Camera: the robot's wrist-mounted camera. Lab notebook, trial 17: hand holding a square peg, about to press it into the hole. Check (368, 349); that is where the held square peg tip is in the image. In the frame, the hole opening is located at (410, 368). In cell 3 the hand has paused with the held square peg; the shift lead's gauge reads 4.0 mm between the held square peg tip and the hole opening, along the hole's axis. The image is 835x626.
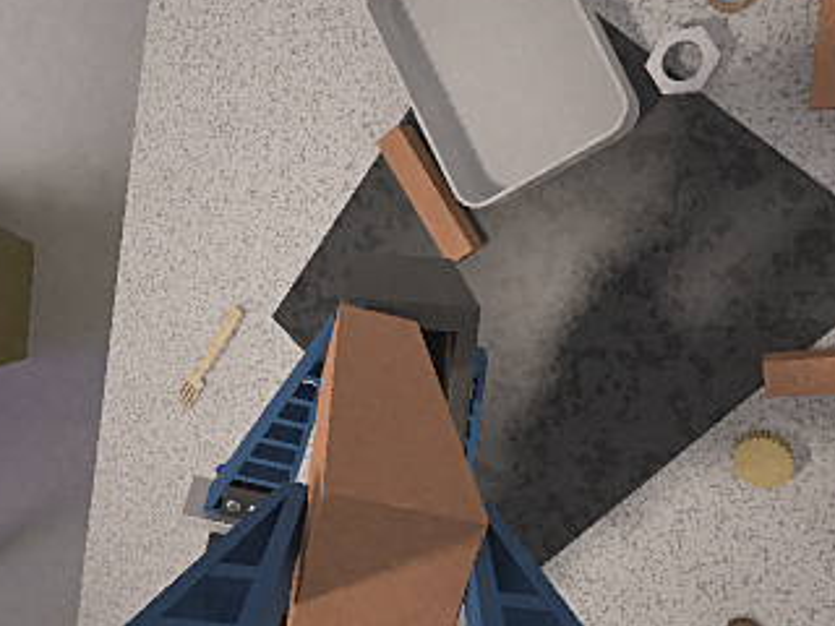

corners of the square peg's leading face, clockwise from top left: (339, 303), (416, 321), (397, 394), (321, 377)
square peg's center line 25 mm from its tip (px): (371, 381)
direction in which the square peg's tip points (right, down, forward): [-0.03, -0.23, 0.97]
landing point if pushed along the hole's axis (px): (369, 345)
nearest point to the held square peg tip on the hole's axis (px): (410, 373)
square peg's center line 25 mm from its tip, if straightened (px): (365, 381)
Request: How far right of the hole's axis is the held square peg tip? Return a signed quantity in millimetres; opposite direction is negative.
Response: -10.5
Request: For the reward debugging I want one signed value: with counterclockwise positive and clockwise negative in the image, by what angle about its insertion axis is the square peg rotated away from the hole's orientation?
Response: -9.4°
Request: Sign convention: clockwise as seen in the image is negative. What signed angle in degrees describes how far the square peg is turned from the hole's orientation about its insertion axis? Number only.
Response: -9.4
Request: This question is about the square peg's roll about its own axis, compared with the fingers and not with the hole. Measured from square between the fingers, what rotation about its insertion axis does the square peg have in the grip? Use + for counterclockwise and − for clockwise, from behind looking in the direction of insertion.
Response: -9.4°
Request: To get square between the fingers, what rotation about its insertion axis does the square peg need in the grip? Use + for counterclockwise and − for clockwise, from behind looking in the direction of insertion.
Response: 9.4°
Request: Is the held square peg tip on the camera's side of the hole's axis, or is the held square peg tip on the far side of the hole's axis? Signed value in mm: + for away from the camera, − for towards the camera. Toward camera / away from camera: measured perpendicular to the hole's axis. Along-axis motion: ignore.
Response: -6.4
